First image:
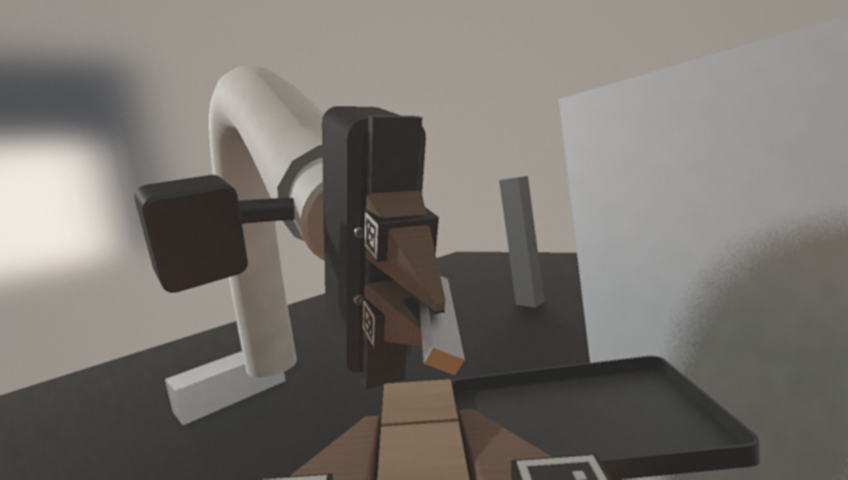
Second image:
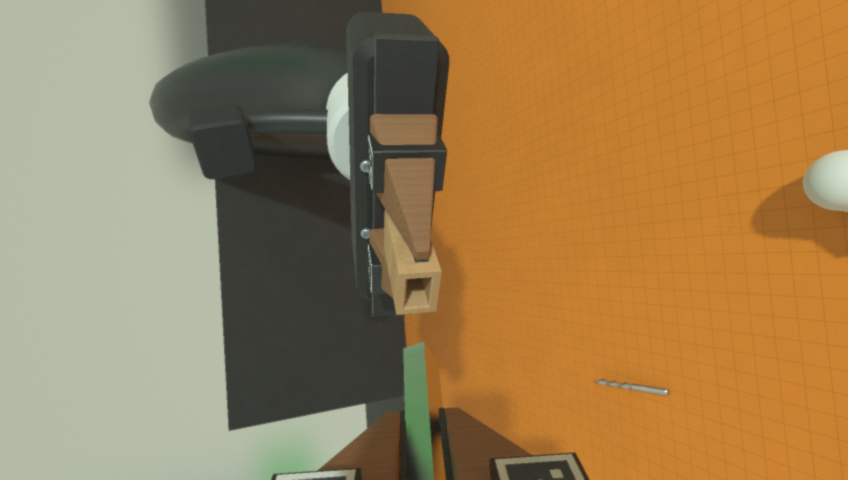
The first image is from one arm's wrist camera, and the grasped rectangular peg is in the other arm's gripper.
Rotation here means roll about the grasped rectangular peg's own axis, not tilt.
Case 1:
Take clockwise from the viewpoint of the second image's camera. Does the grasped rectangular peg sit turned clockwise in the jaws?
No
